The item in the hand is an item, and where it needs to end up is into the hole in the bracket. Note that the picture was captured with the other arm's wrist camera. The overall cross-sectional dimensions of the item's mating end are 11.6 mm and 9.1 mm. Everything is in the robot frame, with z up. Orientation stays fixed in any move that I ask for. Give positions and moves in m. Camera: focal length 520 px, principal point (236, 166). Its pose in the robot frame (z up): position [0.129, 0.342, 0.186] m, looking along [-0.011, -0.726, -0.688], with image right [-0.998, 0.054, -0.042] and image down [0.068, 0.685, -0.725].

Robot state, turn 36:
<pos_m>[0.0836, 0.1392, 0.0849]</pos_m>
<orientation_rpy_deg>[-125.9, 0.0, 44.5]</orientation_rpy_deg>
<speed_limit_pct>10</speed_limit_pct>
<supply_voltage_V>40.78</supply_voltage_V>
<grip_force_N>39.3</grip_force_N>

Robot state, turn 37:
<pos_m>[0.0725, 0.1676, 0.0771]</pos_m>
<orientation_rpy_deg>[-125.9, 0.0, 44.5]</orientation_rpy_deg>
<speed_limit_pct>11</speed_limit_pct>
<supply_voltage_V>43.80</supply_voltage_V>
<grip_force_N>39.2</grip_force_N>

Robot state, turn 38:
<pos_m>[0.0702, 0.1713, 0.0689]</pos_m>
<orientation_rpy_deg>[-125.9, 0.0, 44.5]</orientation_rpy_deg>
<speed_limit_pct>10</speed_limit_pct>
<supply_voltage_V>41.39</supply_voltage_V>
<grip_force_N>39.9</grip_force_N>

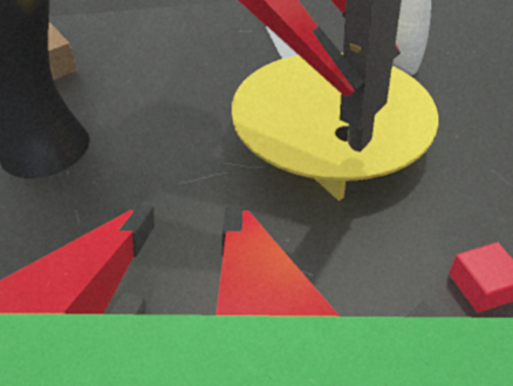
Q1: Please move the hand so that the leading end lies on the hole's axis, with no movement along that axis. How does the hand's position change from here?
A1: [0.0006, -0.0188, 0.0000]
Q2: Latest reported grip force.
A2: 39.9 N
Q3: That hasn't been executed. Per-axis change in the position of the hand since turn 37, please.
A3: [-0.0023, 0.0037, -0.0082]
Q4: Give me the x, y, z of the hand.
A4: [0.0702, 0.1713, 0.0689]
